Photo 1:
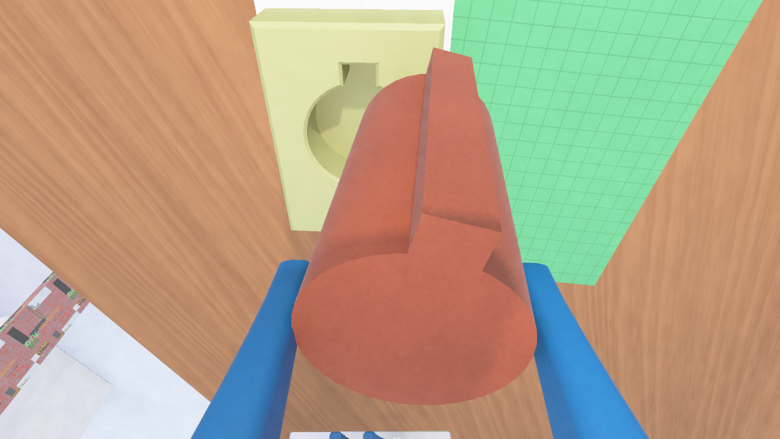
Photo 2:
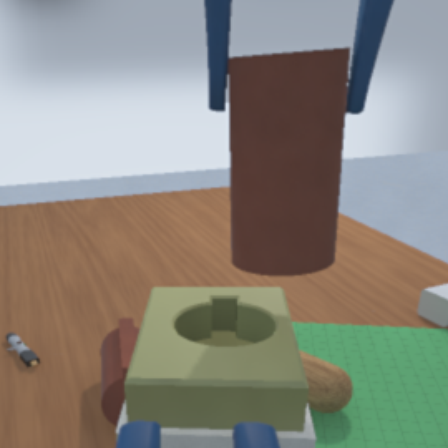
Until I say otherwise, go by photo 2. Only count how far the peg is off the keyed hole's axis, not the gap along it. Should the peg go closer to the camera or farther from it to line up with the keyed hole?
Closer
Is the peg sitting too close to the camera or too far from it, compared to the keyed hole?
Too far
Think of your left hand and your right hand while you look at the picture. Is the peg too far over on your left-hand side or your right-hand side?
It's too far over on the right-hand side.
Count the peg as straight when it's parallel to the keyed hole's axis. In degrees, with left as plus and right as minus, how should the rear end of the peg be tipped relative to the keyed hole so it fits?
-3°
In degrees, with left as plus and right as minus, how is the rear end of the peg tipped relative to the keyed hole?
+3°
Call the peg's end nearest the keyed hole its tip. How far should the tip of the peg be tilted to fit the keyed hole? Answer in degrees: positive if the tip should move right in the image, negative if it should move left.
-3°
